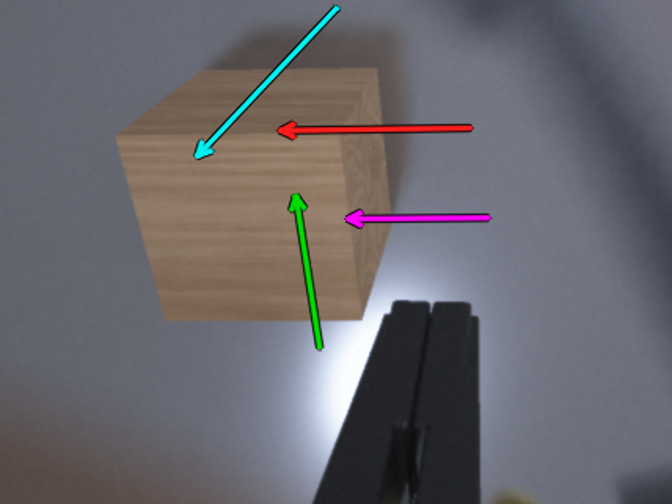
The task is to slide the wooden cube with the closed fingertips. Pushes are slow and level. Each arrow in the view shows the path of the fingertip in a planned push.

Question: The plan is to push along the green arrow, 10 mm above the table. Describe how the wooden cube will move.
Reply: It slides along with almost no turn.
